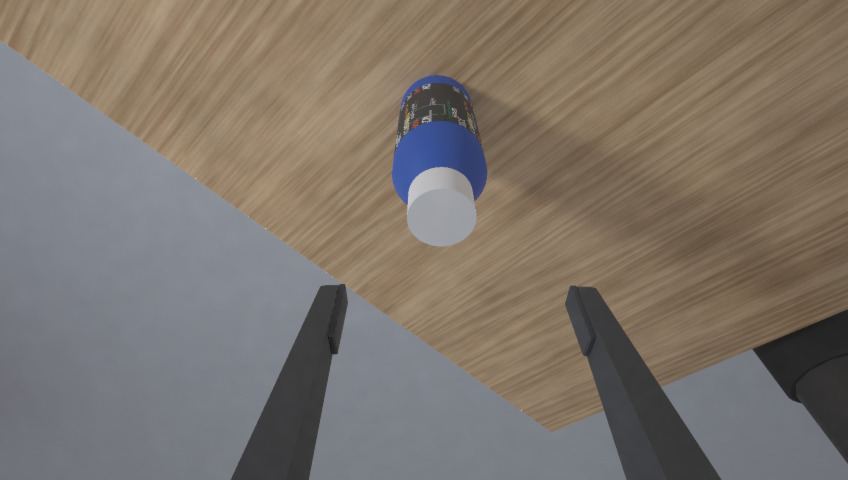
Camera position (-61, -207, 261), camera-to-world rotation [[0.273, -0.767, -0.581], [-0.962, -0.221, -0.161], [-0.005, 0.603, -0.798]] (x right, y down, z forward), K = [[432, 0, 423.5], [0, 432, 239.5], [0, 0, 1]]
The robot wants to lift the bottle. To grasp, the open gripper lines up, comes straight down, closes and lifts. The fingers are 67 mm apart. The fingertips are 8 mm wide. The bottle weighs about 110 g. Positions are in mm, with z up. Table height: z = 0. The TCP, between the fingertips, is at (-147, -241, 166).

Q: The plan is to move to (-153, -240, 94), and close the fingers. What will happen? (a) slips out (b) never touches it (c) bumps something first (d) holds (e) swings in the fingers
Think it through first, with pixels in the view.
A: Open fingertips: (366, 189) and (517, 190)
Their height above the table: 94 mm
Way in: clear.
The fingers overlap it by 23 mm from their tips.
Width at the pads: 30 mm
Once gripped, the pads press on it about 30° from head-on.
Weight: about 110 g
Center of mass: (438, 147), 1 mm horizontally from the middle of where it's gripped
The pads can hold that.
Answer: d
